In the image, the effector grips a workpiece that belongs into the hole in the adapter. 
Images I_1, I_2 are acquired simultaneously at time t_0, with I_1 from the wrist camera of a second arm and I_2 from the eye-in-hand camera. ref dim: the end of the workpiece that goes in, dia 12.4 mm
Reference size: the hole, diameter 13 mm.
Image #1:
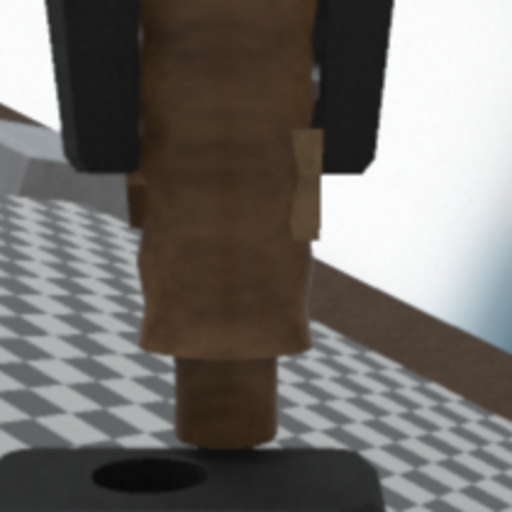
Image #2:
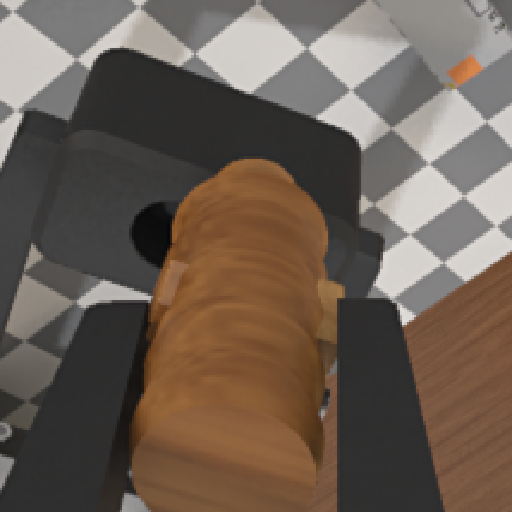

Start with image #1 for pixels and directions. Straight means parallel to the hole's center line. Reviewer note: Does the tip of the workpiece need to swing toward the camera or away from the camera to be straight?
The tip needs to swing 4.0° away from the camera.

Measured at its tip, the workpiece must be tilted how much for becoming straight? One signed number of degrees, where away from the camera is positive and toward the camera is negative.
+4.0°

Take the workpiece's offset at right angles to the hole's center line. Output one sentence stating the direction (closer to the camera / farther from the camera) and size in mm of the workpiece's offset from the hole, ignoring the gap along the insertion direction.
The workpiece is 12 mm farther from the camera.

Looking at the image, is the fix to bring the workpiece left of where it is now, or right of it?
The fix is to bring it left.

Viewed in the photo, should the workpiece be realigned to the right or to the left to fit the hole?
Left

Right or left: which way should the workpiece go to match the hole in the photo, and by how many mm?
Left, 9 mm
